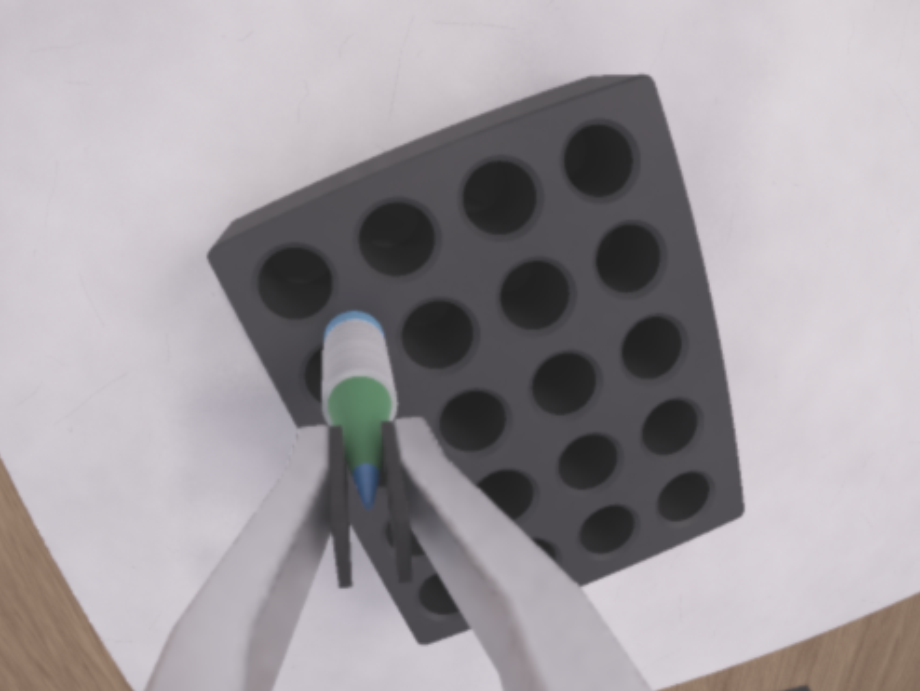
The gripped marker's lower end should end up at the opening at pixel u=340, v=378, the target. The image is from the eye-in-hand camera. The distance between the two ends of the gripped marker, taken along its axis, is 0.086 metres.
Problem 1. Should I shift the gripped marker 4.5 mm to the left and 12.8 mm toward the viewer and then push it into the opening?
Not yet. That move goes the wrong way. Move the gripped marker 4.5 mm to the left and 12.8 mm away from the viewer. Then slide it straight in.
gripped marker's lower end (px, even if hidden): [353, 338]
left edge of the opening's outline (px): [304, 380]
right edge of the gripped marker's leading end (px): [380, 337]
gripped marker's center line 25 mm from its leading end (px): [356, 372]
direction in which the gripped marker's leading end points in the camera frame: [-0.06, -0.46, 0.89]
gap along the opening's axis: 1.7 mm
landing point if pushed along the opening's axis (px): [353, 336]
